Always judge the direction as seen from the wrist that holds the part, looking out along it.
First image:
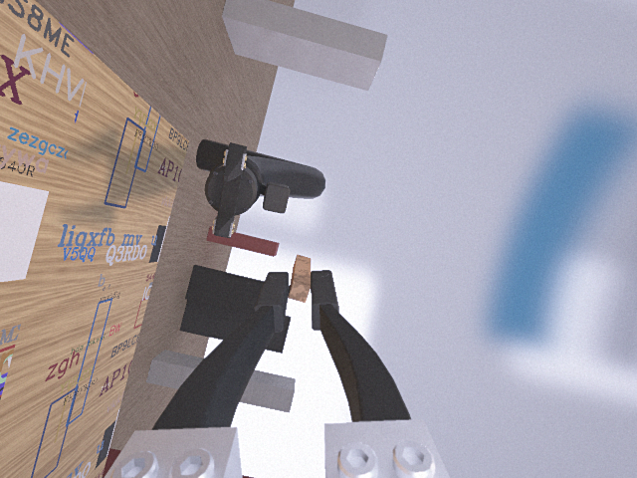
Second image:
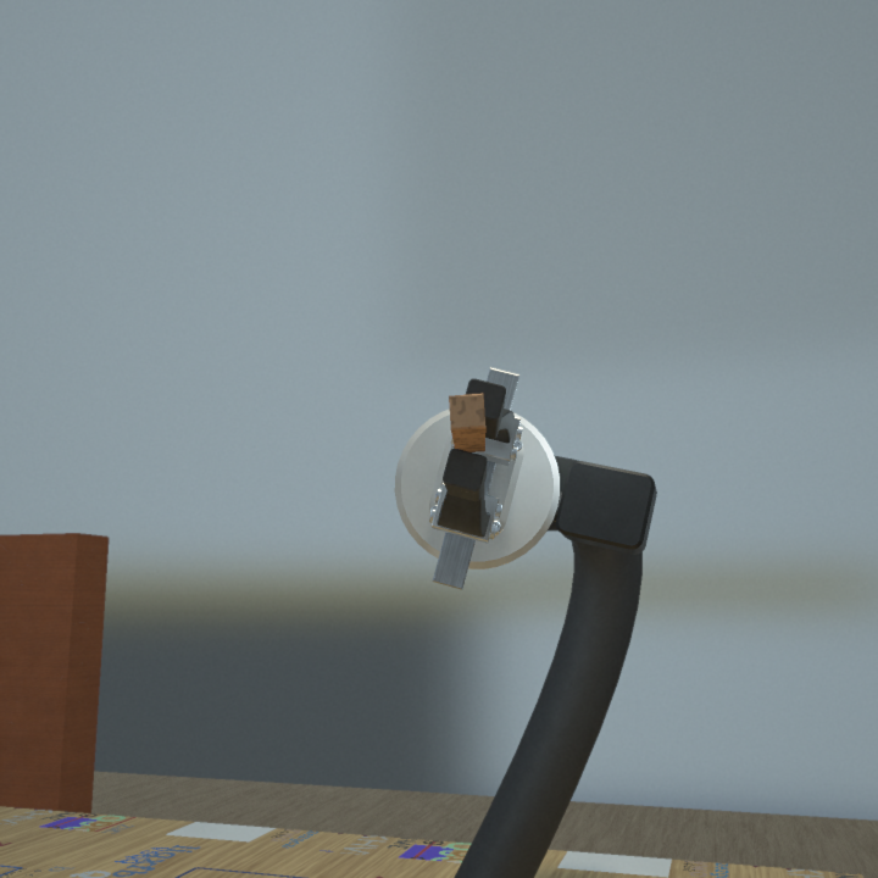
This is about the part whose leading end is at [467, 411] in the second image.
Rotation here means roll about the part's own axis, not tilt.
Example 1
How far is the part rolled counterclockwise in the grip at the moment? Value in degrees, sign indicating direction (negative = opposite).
-19
